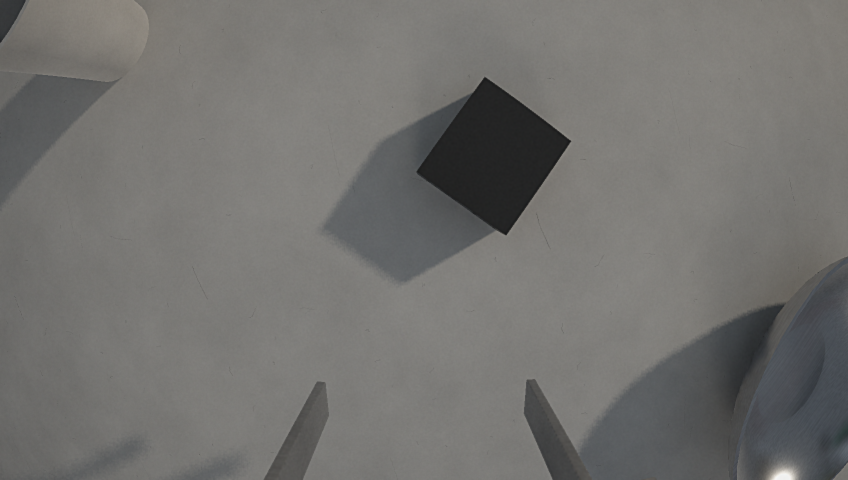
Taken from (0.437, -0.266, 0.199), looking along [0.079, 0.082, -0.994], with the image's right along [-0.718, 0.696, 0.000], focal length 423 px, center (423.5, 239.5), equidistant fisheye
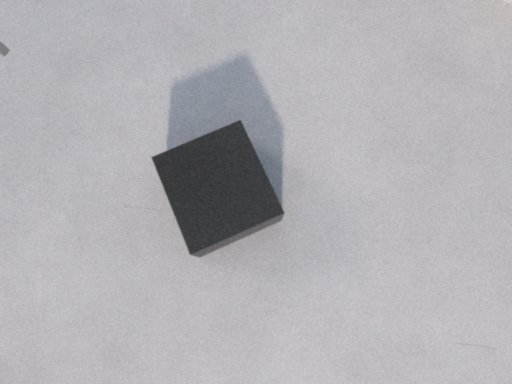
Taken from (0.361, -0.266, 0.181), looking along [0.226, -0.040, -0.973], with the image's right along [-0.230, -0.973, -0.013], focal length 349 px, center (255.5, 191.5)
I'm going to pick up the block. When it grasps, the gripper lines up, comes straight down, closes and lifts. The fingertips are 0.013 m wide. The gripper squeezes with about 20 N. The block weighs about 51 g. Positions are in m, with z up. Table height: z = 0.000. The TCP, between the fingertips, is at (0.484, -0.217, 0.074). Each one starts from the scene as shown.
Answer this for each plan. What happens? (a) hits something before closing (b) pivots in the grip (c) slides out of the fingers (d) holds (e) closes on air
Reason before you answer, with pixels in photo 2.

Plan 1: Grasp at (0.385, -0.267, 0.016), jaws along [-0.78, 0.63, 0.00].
Open fingertips: (218, 286) and (278, 162)
Their height above the table: 0.016 m
Way in: clear.
The fingers overlap it by 0.009 m from their tips.
They meet a corner or a slope.
That's too steep for friction to hold.
Answer: c

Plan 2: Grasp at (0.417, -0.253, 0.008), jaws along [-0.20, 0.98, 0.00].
Open fingertips: (149, 197) and (266, 145)
Their height above the table: 0.008 m
Way in: clear.
The fingers overlap it by 0.016 m from their tips.
Width at the pads: 0.045 m
Once gripped, the pads press on it head-on.
Weight: about 51 g
Center of mass: (219, 190), 0.013 m horizontally from the middle of where it's gripped
The pads can hold that.
Answer: d

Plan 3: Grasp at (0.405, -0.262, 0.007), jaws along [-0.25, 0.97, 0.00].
Open fingertips: (173, 219) and (287, 160)
Their height above the table: 0.007 m
Way in: clear.
The fingers overlap it by 0.018 m from their tips.
Width at the pads: 0.046 m
Once gripped, the pads press on it head-on.
Weight: about 51 g
Center of mass: (219, 190), 0.001 m horizontally from the middle of where it's gripped
The pads can hold that.
Answer: d
